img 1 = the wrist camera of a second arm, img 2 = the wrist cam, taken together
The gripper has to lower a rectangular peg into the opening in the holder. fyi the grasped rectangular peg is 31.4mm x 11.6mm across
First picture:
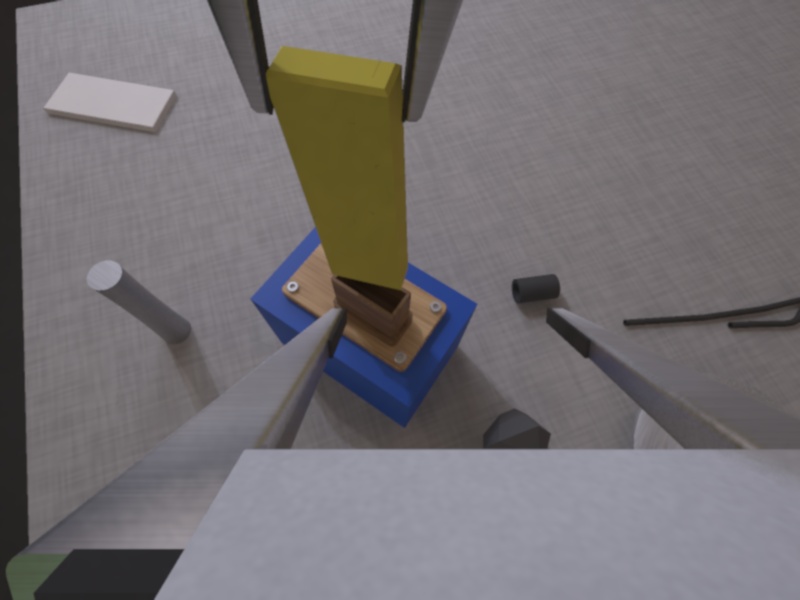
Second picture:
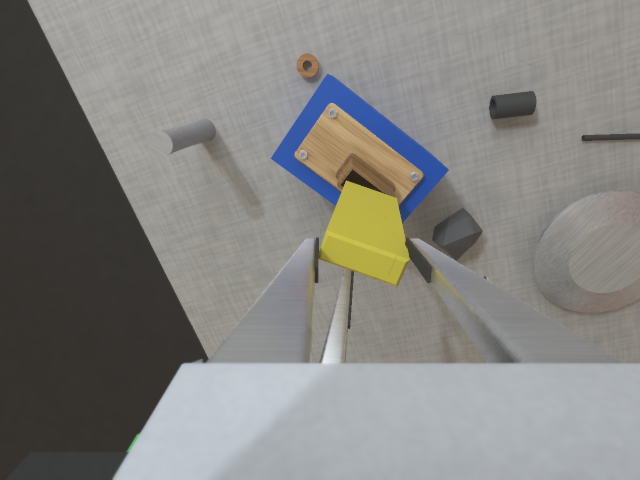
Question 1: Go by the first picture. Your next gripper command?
Tilt the rectangular peg's rear end 3 degrees right and 3 degrees closer to the camera, pivoting on its tip. Twist it 18 degrees clockwise, as seen from its rear end. Then guide it straight in.
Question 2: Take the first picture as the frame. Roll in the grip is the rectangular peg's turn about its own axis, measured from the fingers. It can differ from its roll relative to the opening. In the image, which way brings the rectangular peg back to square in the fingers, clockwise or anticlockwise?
anticlockwise
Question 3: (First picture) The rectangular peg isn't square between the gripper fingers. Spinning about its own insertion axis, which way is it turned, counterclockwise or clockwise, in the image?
clockwise
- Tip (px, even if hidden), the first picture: (370, 272)
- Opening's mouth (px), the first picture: (370, 285)
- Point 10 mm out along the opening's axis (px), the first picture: (369, 276)
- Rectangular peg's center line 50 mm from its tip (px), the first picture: (356, 197)
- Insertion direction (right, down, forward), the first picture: [-0.02, 0.40, 0.92]
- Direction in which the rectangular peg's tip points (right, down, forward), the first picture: [0.03, 0.43, 0.90]
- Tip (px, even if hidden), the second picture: (368, 197)
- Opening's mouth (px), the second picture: (366, 192)
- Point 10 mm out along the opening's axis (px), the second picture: (367, 196)
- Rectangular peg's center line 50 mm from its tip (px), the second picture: (365, 222)
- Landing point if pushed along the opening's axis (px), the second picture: (367, 192)
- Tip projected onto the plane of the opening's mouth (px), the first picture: (371, 285)
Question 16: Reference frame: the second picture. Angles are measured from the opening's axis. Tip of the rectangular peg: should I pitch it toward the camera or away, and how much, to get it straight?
Toward, 3°
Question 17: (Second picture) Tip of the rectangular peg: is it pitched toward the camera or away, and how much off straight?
Away, 3°
